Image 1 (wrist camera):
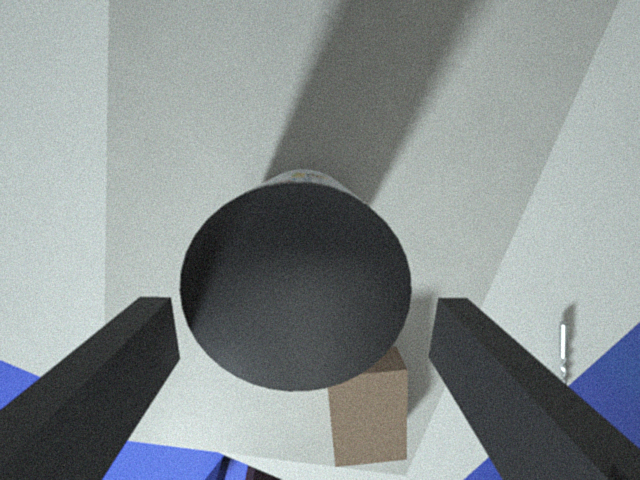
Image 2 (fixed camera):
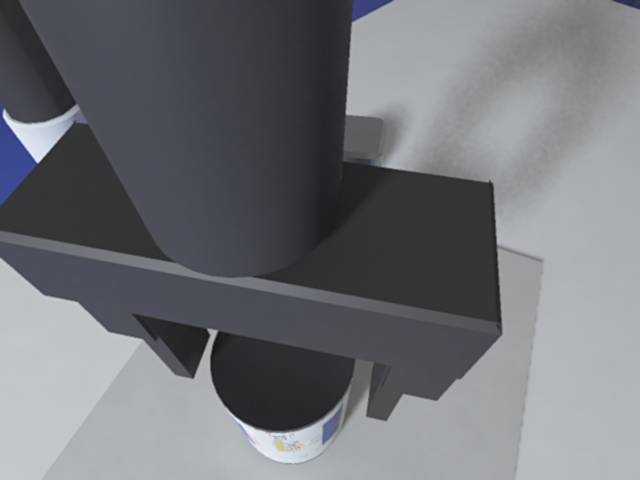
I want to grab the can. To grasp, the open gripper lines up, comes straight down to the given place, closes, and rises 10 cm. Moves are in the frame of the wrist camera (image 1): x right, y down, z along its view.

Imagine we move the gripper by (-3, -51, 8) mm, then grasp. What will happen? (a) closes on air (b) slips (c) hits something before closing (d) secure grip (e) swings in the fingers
b

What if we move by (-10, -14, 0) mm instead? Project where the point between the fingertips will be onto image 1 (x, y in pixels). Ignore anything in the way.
(277, 285)

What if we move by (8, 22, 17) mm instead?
(329, 366)
